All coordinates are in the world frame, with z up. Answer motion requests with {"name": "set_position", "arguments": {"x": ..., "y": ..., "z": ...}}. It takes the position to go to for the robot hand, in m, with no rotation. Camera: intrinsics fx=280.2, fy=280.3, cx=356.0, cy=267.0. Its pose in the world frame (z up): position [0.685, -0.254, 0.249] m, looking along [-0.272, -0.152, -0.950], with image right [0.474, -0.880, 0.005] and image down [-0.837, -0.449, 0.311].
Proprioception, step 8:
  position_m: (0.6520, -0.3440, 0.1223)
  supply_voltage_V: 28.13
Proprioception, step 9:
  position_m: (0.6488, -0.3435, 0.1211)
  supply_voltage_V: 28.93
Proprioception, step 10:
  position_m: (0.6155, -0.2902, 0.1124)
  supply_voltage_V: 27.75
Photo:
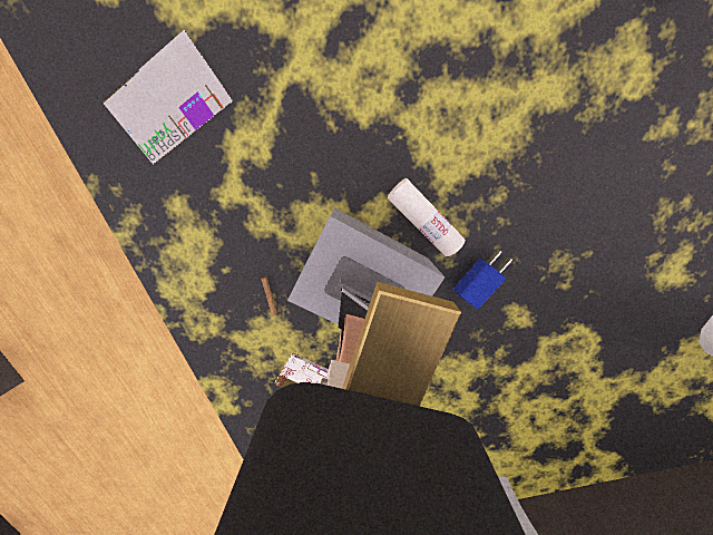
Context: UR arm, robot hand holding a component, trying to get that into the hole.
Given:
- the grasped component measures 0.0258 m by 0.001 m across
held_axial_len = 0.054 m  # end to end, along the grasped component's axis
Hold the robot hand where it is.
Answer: {"name": "set_position", "arguments": {"x": 0.6155, "y": -0.2902, "z": 0.1124}}

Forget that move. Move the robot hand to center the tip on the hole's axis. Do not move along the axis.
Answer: {"name": "set_position", "arguments": {"x": 0.6141, "y": -0.2917, "z": 0.1124}}
